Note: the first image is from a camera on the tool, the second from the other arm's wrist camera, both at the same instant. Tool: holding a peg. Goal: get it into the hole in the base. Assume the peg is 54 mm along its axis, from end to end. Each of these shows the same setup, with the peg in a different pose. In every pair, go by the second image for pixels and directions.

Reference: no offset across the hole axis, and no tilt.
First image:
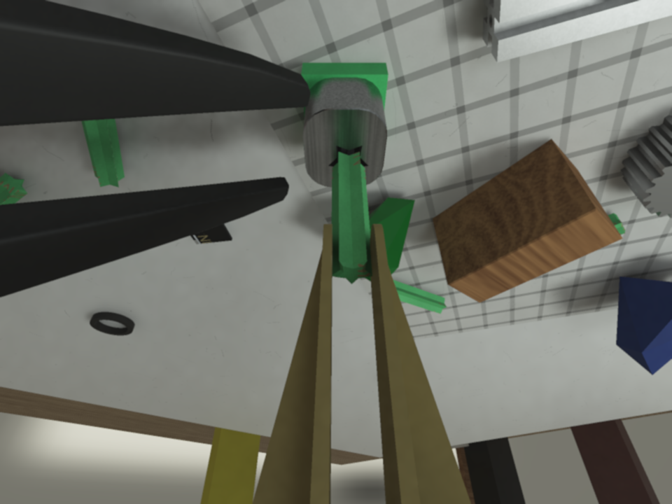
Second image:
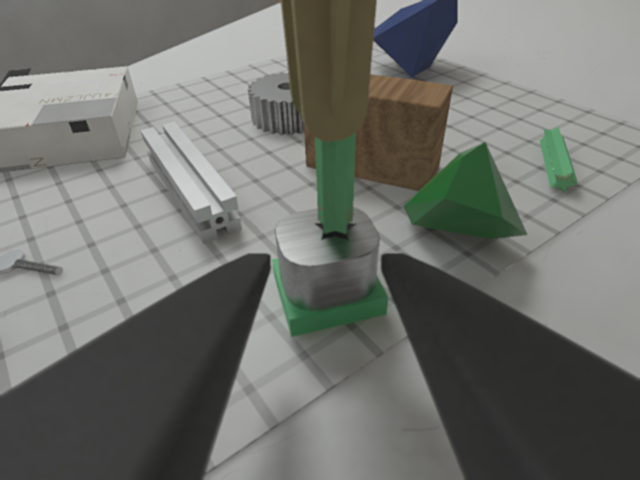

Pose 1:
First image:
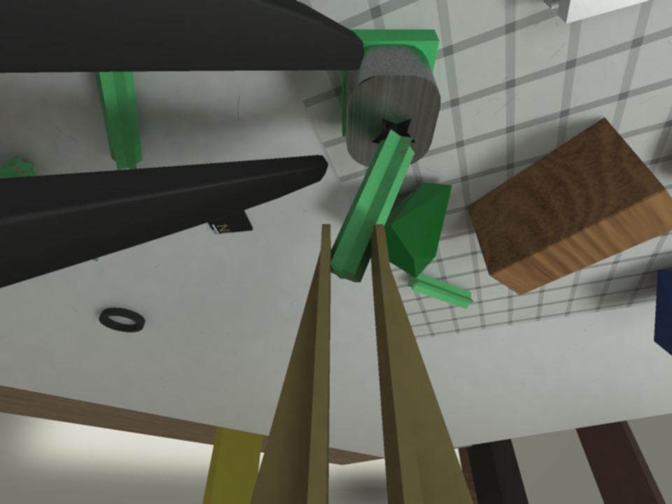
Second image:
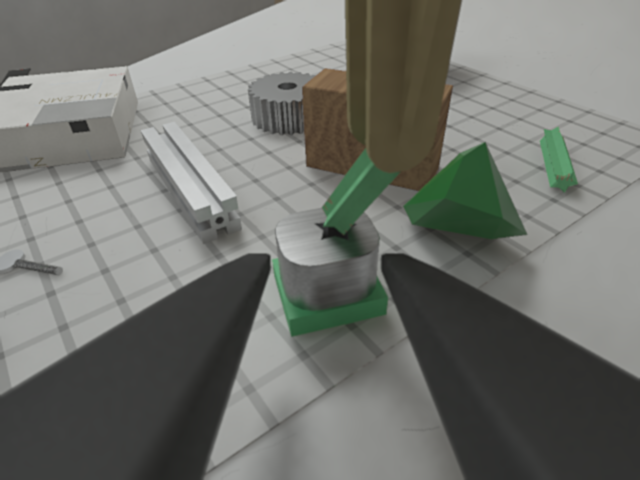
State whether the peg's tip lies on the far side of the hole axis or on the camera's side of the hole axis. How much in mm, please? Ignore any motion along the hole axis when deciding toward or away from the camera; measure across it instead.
Far side, 2 mm

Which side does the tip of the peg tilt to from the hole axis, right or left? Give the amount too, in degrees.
Left, 25.0°

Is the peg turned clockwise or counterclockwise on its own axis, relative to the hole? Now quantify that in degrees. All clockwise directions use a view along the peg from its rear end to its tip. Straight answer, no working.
Clockwise, 5.3°
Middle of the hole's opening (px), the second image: (335, 228)
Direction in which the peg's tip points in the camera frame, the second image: [-0.40, 0.47, 0.79]

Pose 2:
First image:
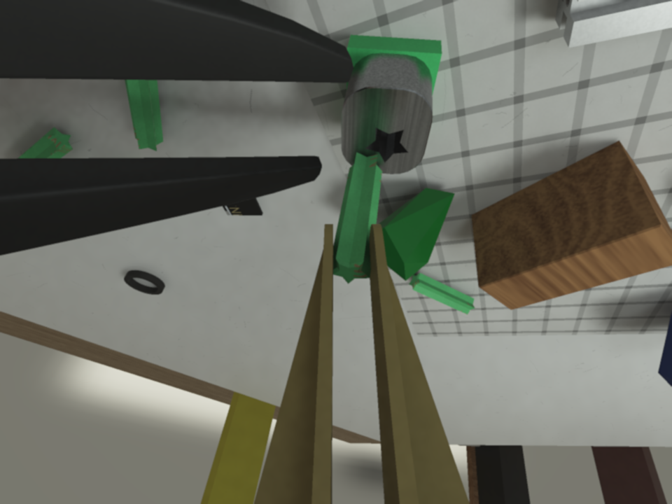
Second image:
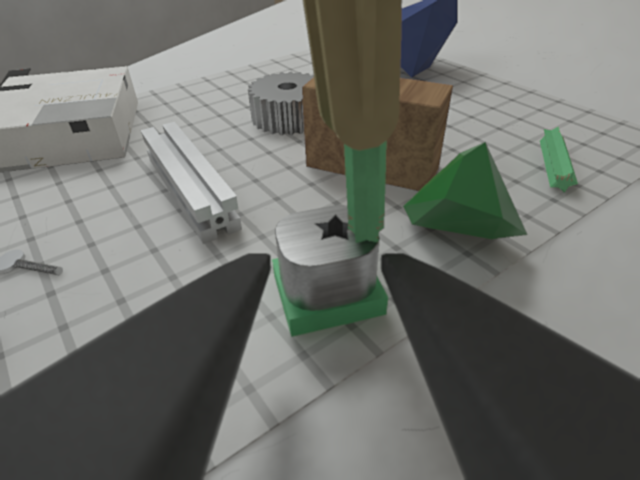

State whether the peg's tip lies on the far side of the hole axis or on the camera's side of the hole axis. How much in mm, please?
Camera's side, 4 mm

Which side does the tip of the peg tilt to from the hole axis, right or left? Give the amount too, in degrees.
Right, 3.1°

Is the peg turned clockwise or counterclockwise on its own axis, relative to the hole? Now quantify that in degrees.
0.0°
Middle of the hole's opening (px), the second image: (335, 228)
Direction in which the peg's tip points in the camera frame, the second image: [0.08, 0.74, 0.66]

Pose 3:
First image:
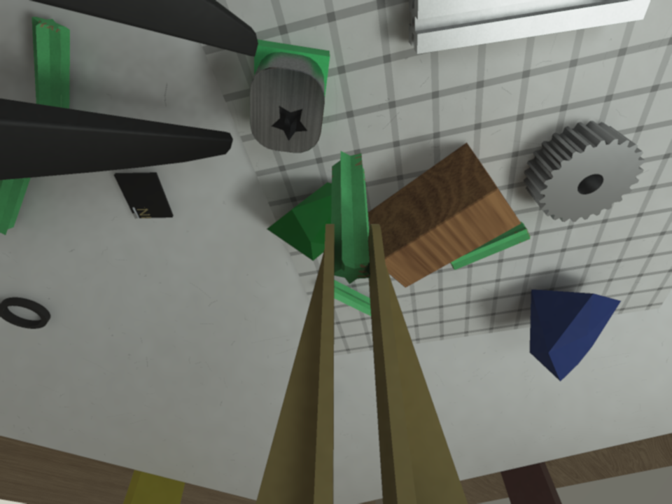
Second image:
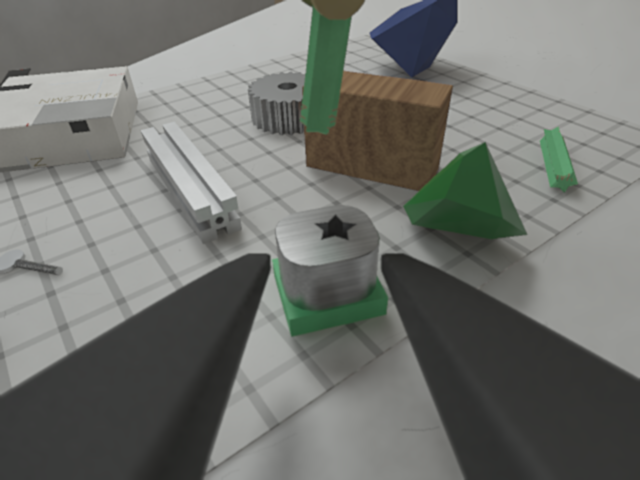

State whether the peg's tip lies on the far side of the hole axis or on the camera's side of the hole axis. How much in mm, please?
Far side, 24 mm

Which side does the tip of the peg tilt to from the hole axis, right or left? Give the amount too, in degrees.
Left, 8.6°

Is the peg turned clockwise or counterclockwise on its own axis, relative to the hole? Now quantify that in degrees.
Counterclockwise, 1.8°
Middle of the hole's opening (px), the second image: (335, 228)
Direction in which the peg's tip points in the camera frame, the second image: [-0.13, 0.78, 0.62]
